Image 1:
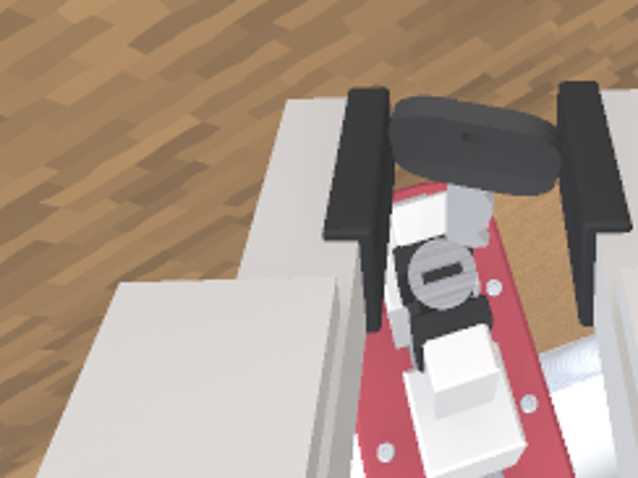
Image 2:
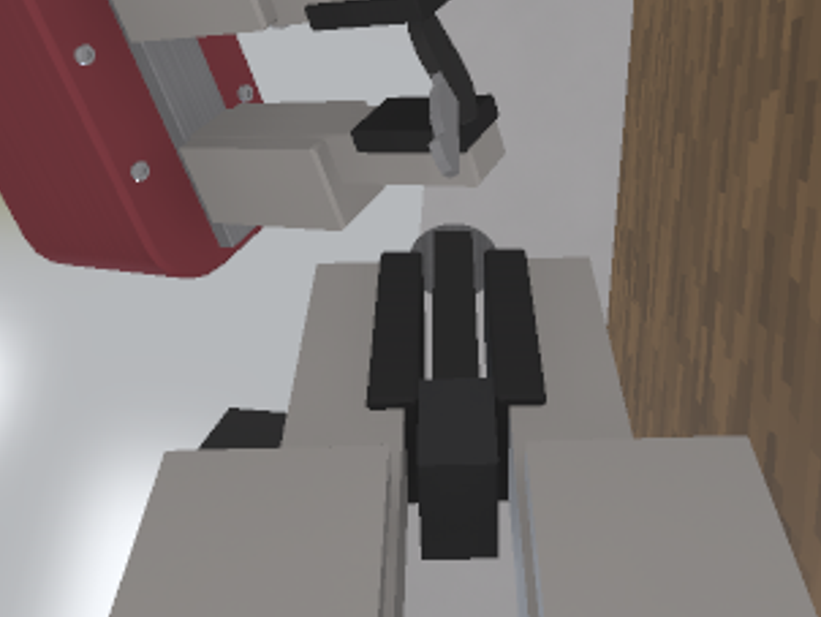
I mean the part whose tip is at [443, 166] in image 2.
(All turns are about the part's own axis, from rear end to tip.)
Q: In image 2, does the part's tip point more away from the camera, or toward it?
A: toward

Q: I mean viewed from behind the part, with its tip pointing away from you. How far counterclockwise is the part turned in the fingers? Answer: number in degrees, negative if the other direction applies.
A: -12
